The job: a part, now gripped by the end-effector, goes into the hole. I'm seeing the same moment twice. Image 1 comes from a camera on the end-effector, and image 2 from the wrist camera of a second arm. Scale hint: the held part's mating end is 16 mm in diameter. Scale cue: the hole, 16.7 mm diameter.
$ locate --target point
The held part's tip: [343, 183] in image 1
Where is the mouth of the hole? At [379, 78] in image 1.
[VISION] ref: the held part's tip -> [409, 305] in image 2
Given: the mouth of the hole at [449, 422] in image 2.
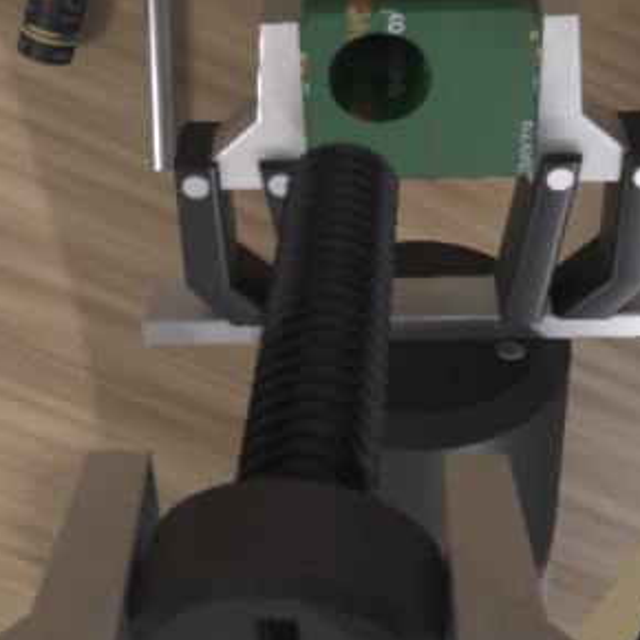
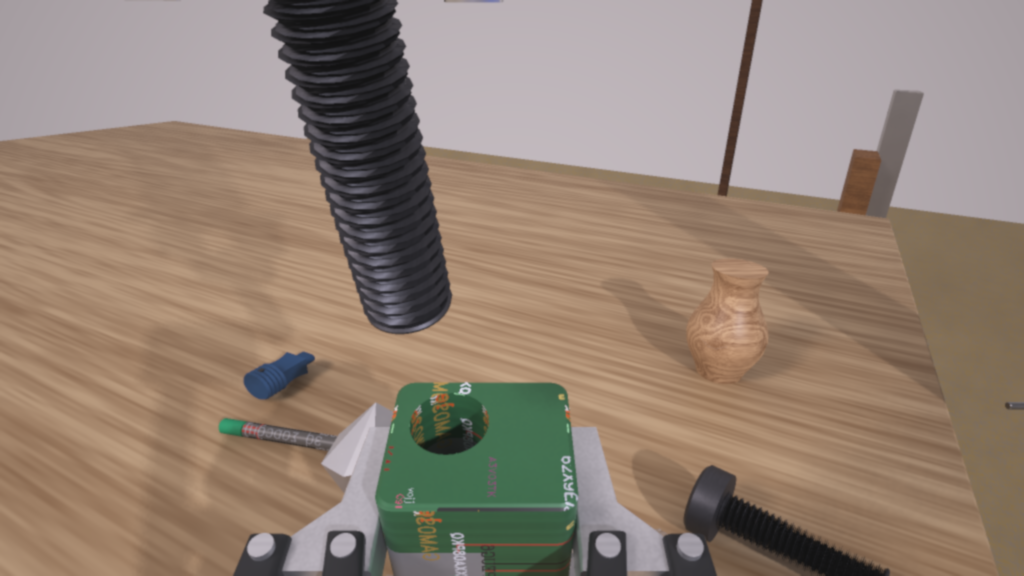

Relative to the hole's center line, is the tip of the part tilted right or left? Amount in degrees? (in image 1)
Right, 4°

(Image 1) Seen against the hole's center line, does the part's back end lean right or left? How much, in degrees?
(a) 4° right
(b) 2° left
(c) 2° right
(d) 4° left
d

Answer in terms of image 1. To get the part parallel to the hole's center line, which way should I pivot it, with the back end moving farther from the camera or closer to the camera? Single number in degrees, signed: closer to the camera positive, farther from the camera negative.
6

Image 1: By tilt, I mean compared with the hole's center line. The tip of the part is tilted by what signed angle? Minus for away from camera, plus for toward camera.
+6°
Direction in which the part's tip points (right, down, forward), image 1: [0.08, -0.64, 0.76]
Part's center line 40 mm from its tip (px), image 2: [353, 87]

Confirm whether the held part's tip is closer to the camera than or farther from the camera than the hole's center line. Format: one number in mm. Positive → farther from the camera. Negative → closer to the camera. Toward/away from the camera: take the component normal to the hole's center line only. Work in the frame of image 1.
-0.7

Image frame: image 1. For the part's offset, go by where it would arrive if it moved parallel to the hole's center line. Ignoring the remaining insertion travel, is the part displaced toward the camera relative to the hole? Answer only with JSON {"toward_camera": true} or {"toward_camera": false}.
{"toward_camera": true}
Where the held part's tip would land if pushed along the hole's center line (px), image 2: [424, 419]
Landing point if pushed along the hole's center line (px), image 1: [346, 74]
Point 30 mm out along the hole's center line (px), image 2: [438, 310]
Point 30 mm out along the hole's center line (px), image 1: [381, 186]
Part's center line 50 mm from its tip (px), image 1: [307, 483]

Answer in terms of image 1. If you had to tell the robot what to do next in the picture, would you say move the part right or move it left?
I'd say move it right.

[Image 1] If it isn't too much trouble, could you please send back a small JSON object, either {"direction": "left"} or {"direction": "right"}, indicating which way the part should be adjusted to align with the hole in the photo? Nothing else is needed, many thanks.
{"direction": "right"}

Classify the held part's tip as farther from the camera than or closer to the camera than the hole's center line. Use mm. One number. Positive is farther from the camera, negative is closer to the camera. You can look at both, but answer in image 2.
1.9

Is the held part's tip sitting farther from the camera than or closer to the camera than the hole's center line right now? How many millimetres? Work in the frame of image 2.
Farther, 1.9 mm
